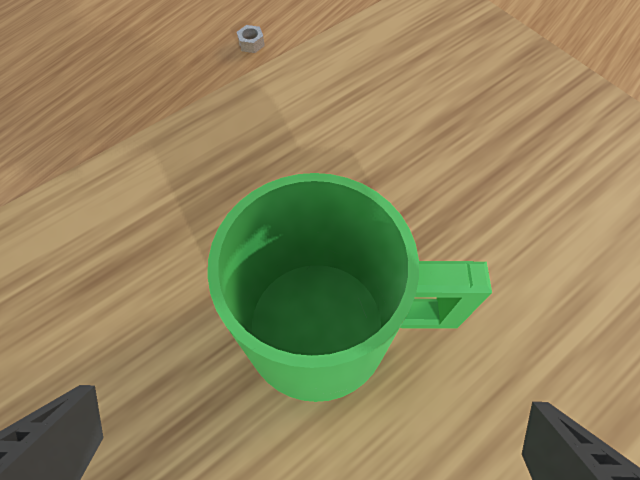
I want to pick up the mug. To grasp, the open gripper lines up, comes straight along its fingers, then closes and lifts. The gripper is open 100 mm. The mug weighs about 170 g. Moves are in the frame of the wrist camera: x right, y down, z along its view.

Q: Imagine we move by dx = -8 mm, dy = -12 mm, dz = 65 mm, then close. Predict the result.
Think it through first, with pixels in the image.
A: Open fingertips: (164, 315) and (426, 324)
Their height above the table: 47 mm
Way in: clear.
The fingers overlap it by 39 mm from their tips.
Width at the pads: 66 mm
Once gripped, the pads press on it about 10° from head-on.
Weight: about 170 g
Center of mass: (330, 304)
The pads can hold that.
Answer: It's held firmly, and lifts cleanly.

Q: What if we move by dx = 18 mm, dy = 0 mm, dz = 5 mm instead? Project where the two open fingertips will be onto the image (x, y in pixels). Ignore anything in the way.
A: (180, 405) and (591, 420)

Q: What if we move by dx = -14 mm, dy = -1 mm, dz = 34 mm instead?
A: (110, 367) and (430, 379)
